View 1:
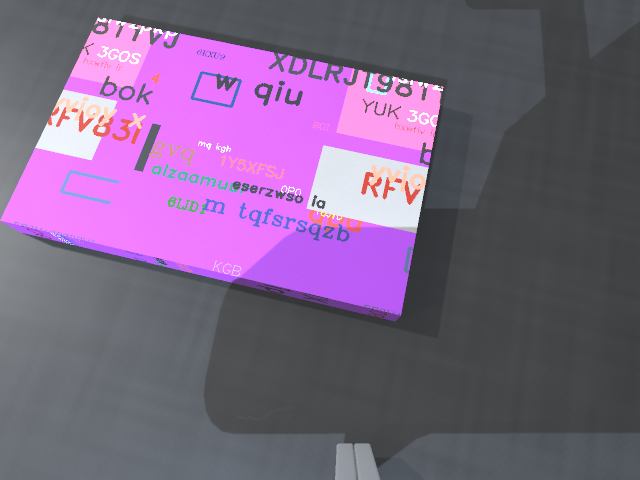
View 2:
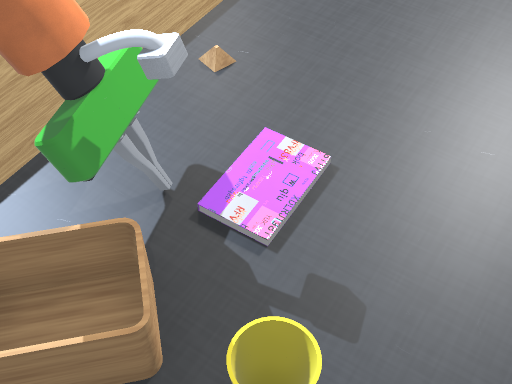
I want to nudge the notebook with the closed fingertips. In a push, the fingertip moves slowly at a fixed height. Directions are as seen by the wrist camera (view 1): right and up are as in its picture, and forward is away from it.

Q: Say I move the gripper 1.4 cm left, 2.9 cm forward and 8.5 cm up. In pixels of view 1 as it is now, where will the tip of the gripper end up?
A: (306, 171)

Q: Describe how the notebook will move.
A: It slides, and turns counterclockwise by about 25° (seen from above).
